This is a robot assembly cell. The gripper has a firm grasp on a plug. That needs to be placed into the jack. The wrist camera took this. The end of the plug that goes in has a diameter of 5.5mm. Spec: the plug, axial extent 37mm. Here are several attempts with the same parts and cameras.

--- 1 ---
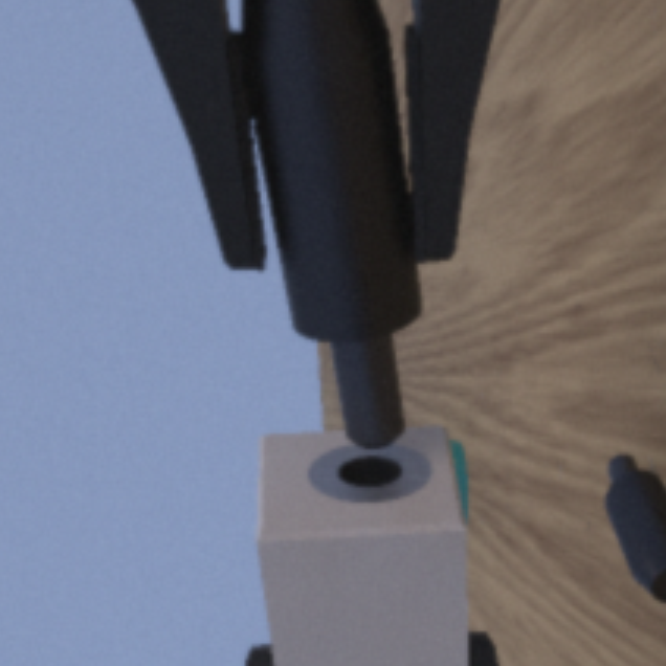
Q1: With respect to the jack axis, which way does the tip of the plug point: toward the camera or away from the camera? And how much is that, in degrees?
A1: 0 degrees

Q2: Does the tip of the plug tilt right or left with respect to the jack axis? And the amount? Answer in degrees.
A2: right, 5 degrees

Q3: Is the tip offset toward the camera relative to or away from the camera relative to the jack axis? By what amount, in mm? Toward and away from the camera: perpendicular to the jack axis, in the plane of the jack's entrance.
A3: away, 0.8 mm

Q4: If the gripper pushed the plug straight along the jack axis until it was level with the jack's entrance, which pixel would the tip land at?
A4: [378, 467]

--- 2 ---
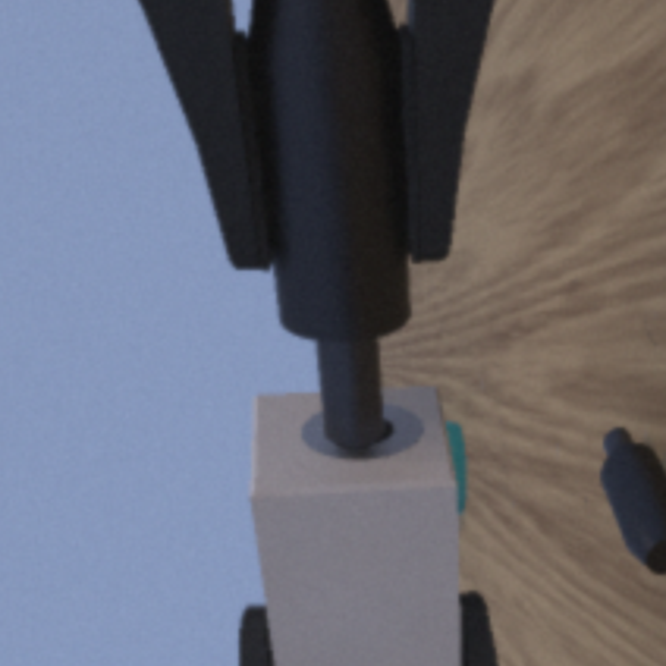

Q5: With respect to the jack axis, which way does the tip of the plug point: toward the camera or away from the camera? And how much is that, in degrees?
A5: 0 degrees

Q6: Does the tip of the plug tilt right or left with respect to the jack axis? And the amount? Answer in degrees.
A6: 0 degrees

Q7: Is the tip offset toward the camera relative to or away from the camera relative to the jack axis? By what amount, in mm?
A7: toward, 3.4 mm

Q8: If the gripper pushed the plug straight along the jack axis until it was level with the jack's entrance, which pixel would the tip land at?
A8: [355, 447]

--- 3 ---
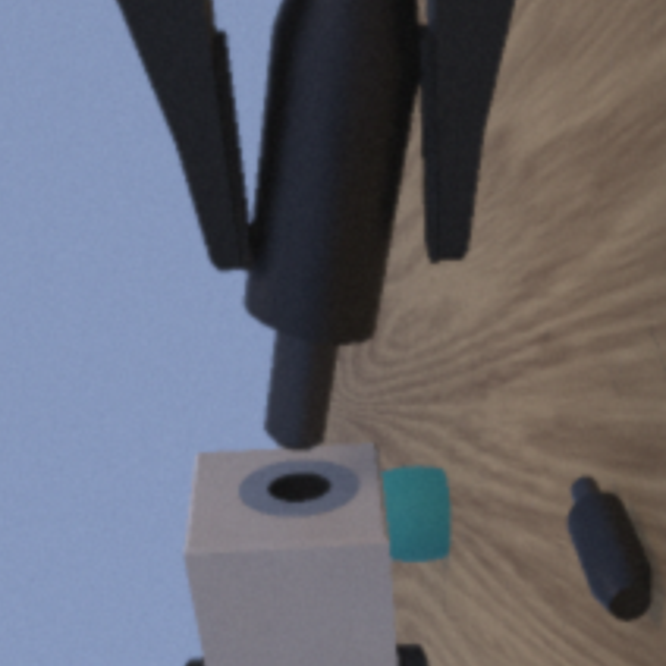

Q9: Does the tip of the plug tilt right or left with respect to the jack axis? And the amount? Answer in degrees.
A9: left, 14 degrees

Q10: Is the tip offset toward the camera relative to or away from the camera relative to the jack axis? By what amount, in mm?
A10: toward, 2.0 mm

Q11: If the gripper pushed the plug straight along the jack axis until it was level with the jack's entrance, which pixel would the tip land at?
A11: [299, 497]

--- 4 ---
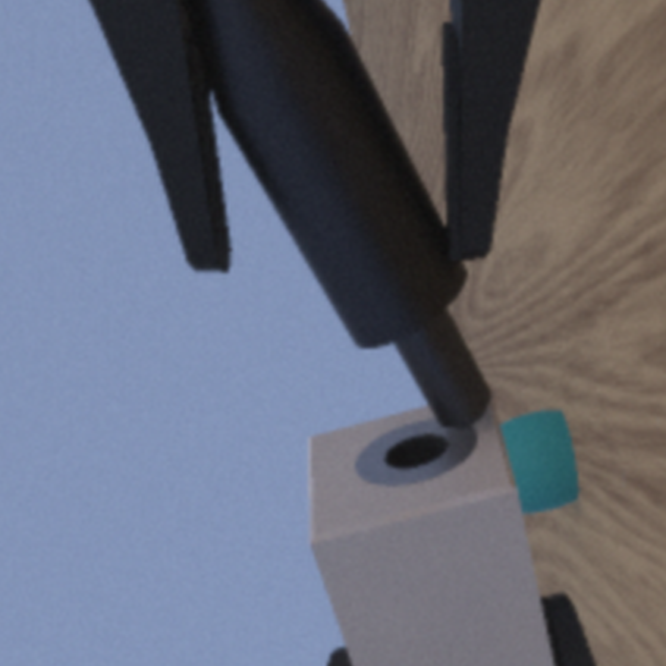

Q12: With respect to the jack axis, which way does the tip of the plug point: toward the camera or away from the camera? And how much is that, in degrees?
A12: away, 1 degree

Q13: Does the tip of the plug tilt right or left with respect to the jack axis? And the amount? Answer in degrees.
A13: right, 15 degrees

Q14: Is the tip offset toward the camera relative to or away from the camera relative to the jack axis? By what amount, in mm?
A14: away, 2.2 mm

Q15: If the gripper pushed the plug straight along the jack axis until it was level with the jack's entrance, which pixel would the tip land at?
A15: [471, 425]

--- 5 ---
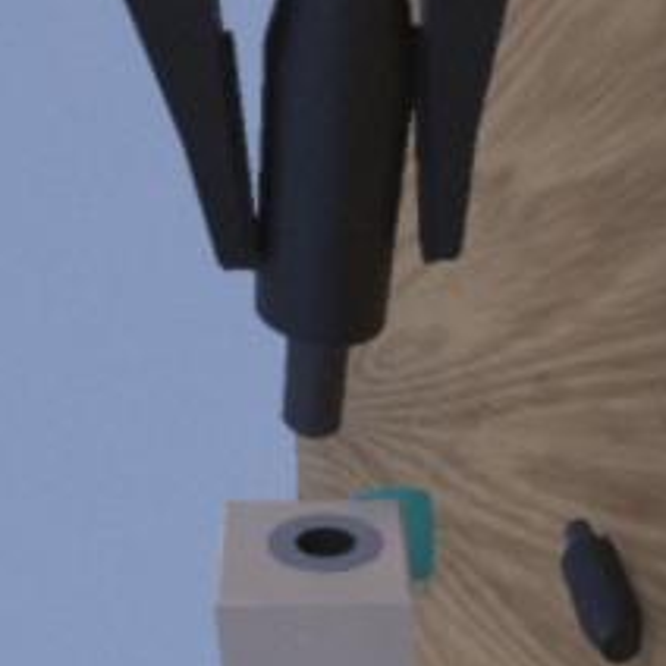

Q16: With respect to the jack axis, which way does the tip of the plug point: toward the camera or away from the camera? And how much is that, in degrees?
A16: away, 9 degrees

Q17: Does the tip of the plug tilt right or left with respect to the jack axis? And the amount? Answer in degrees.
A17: left, 7 degrees

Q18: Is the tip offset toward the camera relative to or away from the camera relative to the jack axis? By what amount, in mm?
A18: away, 1.2 mm

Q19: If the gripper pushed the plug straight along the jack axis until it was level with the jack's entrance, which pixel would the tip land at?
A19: [317, 536]
